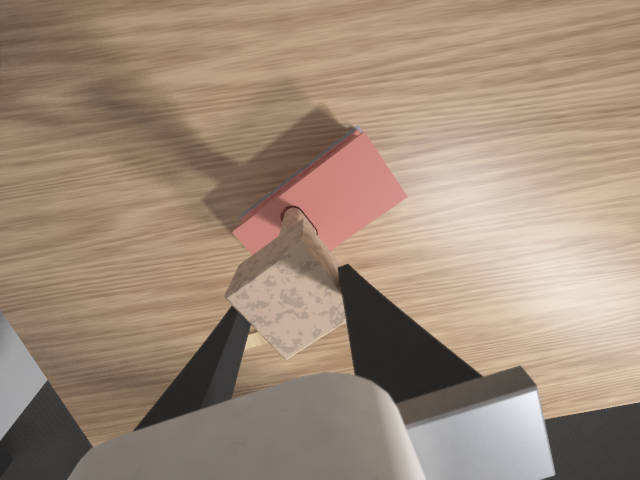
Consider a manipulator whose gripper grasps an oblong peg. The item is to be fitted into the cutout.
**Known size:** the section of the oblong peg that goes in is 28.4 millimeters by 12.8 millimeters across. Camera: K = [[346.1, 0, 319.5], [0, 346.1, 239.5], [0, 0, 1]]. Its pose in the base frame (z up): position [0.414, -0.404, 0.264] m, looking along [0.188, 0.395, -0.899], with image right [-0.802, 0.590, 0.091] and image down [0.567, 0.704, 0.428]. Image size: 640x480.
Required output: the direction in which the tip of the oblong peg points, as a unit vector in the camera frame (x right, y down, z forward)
[-0.02, -0.35, 0.94]
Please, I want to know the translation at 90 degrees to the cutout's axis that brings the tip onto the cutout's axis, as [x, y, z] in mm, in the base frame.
[1.3, 0.1, 0.0]
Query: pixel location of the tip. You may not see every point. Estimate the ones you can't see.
(300, 225)
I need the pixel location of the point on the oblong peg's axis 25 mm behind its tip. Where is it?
(299, 237)
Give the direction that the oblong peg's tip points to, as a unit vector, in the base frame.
[0.00, 0.11, -0.99]
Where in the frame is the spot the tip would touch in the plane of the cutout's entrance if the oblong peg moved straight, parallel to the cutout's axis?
(300, 224)
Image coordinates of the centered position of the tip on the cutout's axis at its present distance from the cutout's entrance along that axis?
(299, 226)
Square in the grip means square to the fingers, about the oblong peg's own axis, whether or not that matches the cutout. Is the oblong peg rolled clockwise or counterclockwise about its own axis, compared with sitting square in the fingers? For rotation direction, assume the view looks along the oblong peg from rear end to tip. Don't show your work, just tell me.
counterclockwise
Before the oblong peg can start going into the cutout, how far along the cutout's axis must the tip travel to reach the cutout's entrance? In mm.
2.1 mm
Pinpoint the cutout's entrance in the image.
(299, 225)
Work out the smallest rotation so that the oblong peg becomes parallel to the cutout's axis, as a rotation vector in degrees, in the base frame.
[0, 0, 0]
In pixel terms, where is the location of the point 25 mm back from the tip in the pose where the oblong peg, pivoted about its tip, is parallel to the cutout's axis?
(299, 237)
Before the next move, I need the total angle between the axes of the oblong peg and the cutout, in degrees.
0°
